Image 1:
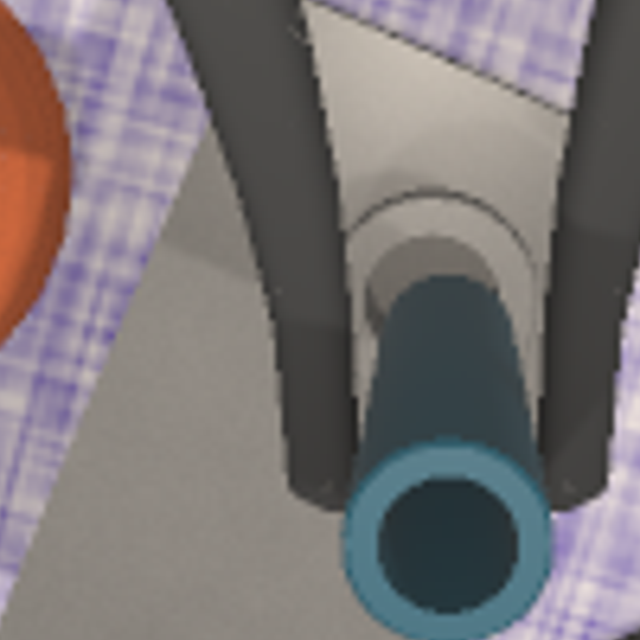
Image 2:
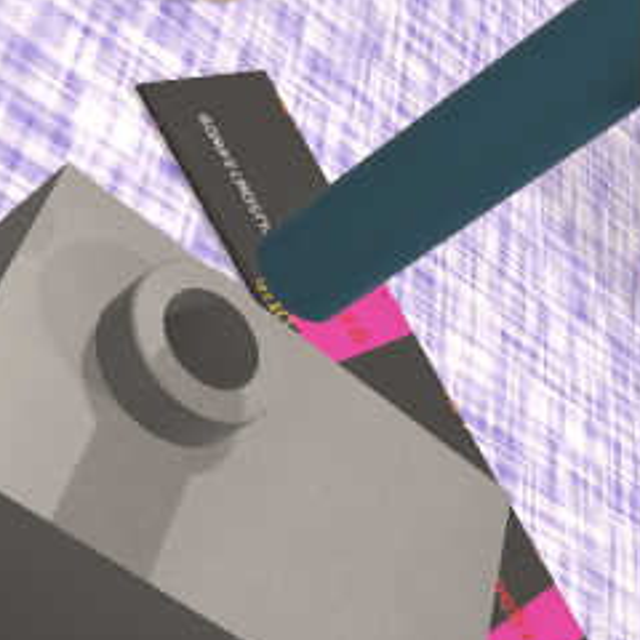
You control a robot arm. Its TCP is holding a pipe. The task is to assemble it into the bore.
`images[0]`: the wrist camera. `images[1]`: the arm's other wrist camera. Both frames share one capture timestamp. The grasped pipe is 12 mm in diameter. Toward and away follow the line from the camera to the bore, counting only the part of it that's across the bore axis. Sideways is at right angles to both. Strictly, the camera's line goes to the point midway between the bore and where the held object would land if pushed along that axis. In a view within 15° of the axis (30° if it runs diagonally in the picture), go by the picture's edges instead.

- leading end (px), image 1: (447, 339)
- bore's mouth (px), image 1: (431, 301)
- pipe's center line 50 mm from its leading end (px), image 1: (447, 446)
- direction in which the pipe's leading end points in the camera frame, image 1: [0.00, -0.36, 0.93]
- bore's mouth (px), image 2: (212, 338)
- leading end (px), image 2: (300, 274)
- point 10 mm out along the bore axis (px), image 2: (268, 298)
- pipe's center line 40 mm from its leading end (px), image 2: (561, 87)
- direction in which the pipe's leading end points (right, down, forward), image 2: [-0.75, 0.46, 0.47]
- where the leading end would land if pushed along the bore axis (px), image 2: (222, 330)
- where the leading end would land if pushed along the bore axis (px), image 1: (447, 318)

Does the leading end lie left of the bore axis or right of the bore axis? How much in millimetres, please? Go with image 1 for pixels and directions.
right, 1.6 mm

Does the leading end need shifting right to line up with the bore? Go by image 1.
no

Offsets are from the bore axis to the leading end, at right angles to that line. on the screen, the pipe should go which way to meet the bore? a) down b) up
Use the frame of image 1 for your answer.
b
